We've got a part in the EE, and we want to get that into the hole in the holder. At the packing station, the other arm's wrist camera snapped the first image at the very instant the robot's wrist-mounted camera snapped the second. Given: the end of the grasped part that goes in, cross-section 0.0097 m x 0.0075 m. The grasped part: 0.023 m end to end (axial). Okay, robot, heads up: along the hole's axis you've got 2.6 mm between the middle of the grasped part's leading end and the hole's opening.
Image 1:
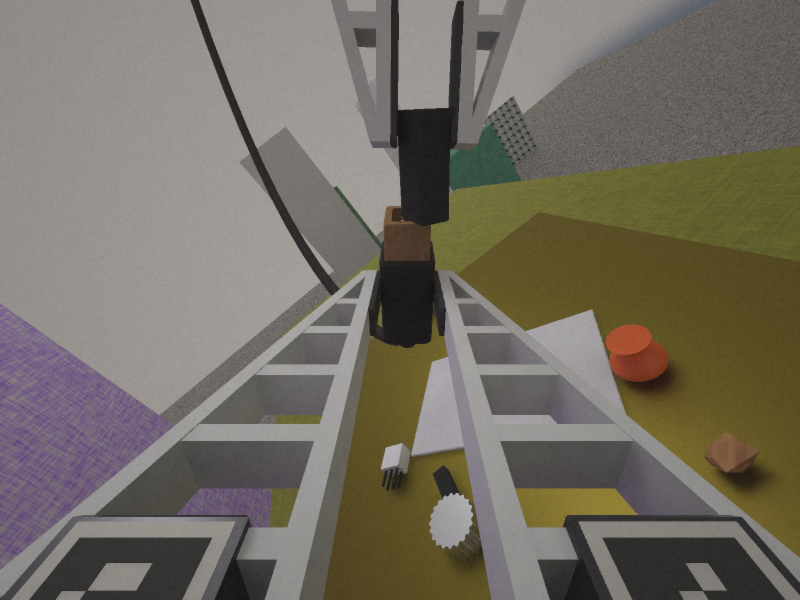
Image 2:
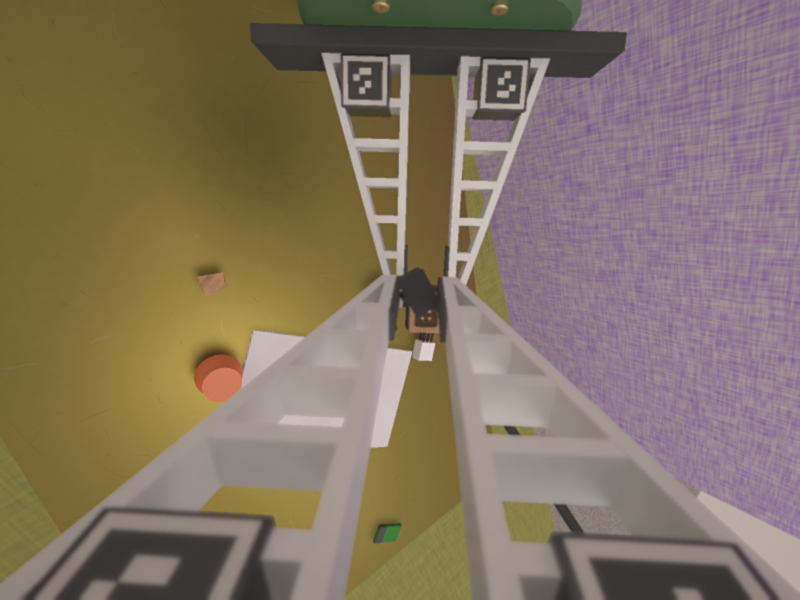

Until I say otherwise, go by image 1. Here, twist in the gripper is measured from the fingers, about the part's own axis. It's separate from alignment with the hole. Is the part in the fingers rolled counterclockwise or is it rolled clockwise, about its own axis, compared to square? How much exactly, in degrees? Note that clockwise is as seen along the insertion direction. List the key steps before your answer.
Across its tip, its midline runs from [410, 222] to [437, 216]
Square in the fingers, that would run from [408, 219] to [440, 218]
So it's rolled about 30° counterclockwise
Answer: Counterclockwise, 30°

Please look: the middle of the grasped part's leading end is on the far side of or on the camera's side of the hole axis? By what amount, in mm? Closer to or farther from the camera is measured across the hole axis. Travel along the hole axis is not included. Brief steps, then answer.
Tip at [424, 219], hole at [407, 214]
Gap along the axis ≈ 2.6 mm
Pushed straight in, it lands at [424, 229]
Its miss has a component of 14.8 px towards the camera
Scale that way ≈ 1.47 px/mm
Offset = 14.8 / 1.47 = 10.1 mm
Answer: Camera's side, 10.1 mm

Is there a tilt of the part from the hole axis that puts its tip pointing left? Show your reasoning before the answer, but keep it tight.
Tip at [424, 219]
20 mm back along its center line: [423, 124]
If it were straight, that would be at [427, 124]
The difference has a component of 4.3 px left
At about 4.89 px/mm, that's 4.3 / 4.89 = 0.9 mm
Its tail end leans asin(0.9 / 20) = 3° that way, so its tip points right
Answer: No

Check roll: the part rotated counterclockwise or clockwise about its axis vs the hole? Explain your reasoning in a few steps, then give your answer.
Across its tip, its midline runs from [410, 222] to [437, 216]
Matched to the hole, that would run from [408, 219] to [440, 218]
So it's rolled about 30° counterclockwise
Answer: Counterclockwise

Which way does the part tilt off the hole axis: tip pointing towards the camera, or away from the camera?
Towards

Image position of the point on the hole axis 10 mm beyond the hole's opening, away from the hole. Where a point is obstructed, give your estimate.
[407, 175]

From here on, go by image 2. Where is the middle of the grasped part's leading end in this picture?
[415, 283]

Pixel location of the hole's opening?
[426, 312]

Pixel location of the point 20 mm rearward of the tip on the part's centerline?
[419, 292]

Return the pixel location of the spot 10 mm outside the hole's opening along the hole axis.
[427, 316]

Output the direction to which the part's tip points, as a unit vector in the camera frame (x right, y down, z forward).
[-0.02, -0.15, 0.99]

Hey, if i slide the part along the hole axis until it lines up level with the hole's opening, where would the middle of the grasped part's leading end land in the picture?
[415, 283]

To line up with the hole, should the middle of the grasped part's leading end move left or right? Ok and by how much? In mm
Right, 3.8 mm

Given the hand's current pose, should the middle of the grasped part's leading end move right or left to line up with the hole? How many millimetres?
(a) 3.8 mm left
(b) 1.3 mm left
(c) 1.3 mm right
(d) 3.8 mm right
d
